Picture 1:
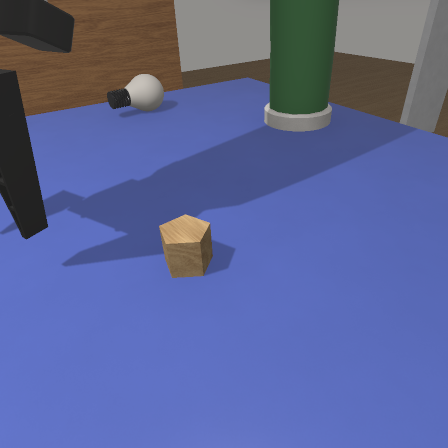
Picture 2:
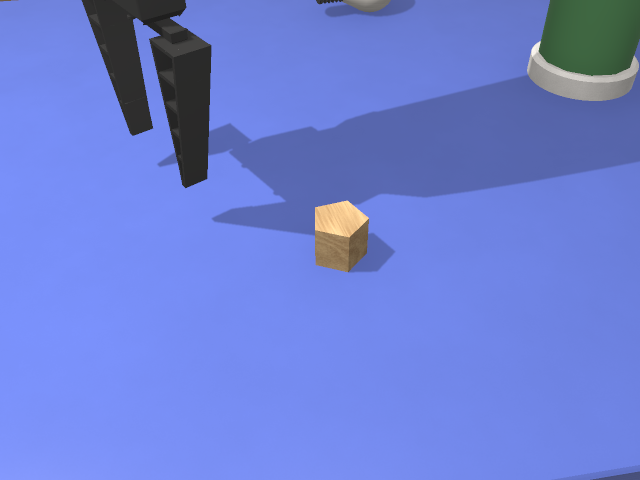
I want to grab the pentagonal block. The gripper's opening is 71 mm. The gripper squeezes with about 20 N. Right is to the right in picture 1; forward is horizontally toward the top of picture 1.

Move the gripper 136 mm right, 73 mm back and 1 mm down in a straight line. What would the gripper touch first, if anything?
Nothing
